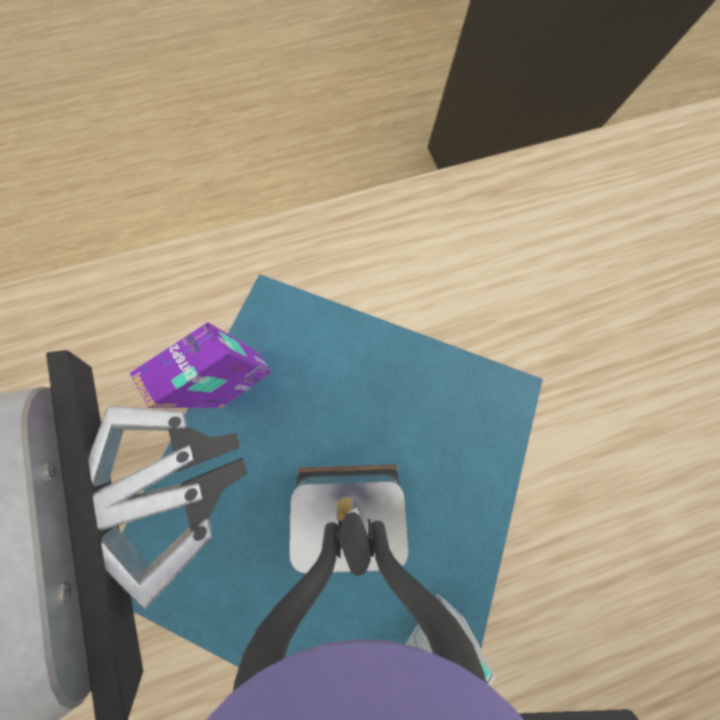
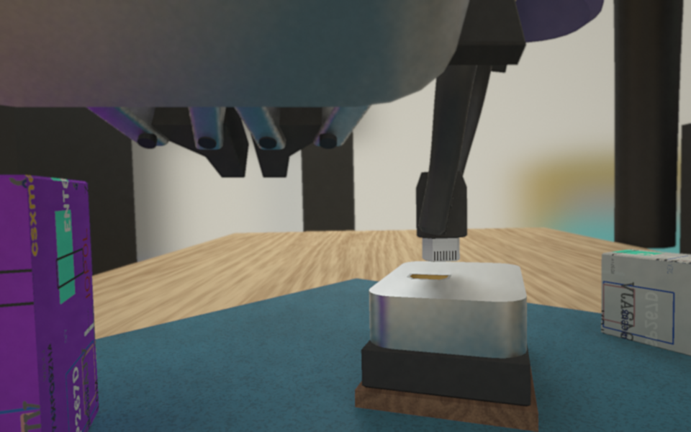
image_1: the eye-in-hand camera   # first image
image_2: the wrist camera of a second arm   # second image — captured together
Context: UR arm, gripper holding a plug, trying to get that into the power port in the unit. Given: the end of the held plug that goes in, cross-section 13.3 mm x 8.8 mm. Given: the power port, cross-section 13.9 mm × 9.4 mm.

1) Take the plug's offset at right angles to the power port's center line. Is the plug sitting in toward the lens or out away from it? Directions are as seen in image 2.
out
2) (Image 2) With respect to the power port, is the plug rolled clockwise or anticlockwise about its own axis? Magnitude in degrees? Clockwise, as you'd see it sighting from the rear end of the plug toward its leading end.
22 deg anticlockwise
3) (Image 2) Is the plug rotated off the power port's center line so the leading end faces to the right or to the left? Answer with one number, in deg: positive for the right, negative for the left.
0
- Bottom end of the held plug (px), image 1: (354, 522)
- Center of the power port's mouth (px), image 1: (344, 510)
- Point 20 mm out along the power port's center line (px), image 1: (343, 526)
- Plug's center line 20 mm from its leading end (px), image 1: (355, 540)
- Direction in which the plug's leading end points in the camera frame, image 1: [0.00, 0.21, 0.98]
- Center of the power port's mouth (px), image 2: (428, 276)
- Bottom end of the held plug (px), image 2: (442, 259)
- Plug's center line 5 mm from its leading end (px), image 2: (441, 246)
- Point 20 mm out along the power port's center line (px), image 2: (427, 223)
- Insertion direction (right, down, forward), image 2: [0.02, 1.00, 0.05]
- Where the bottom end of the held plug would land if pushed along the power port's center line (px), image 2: (442, 274)
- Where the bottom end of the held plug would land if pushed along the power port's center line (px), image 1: (354, 517)
